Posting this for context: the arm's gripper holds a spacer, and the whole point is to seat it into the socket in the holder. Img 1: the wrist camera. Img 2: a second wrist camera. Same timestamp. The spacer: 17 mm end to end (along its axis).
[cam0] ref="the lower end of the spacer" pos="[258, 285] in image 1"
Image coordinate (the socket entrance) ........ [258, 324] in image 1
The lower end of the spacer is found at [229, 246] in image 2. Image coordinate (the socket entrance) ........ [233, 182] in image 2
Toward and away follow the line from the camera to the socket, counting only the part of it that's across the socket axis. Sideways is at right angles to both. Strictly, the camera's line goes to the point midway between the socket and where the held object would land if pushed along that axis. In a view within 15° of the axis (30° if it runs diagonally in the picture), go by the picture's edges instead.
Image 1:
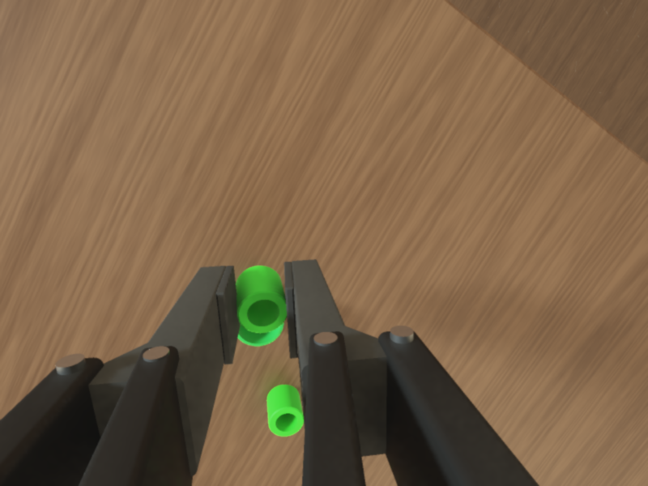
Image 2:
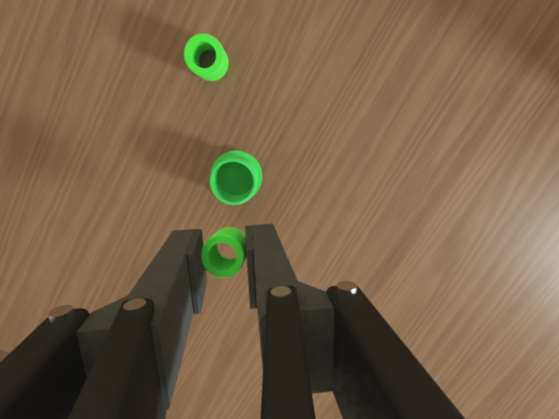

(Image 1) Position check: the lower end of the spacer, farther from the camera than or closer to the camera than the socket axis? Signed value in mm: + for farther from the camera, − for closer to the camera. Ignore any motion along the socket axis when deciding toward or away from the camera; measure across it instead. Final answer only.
-24.3
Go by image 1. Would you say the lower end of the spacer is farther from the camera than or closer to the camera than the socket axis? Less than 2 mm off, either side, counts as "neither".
Closer
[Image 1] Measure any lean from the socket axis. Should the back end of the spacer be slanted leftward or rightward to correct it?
It should be slanted leftward.
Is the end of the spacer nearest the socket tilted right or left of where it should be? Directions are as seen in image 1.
left
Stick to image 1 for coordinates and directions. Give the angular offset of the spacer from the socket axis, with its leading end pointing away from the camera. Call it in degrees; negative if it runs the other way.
-9
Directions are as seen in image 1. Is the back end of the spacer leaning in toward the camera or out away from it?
away
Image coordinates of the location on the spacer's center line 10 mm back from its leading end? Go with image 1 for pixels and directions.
[261, 301]
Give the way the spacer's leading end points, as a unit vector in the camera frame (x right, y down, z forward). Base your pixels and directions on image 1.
[-0.23, -0.42, 0.88]
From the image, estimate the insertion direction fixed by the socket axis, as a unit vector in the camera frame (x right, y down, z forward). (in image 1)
[-0.18, -0.28, 0.94]
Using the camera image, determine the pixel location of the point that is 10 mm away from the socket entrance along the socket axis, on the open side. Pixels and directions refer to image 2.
[231, 186]
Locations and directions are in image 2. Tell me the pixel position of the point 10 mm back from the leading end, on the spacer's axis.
[225, 252]
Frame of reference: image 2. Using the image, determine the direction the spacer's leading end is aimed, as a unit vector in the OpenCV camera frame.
[0.02, -0.10, 0.99]
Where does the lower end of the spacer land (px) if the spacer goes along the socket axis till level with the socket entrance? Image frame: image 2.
[233, 233]
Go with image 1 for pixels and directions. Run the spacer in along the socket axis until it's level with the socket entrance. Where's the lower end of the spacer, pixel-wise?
[257, 269]
